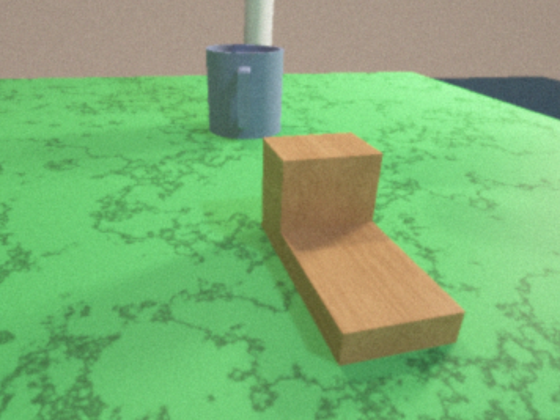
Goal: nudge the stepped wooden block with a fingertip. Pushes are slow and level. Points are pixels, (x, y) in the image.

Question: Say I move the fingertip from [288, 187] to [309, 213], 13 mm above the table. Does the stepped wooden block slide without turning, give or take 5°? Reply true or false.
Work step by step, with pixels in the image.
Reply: In the image, it goes mostly down.
The center of mass is at [330, 223]. Projected to the push's height, it's at [329, 237].
The push's line passes through the center of mass.
Pushing down, through the center of mass, slides it with almost no turn.
Answer: true
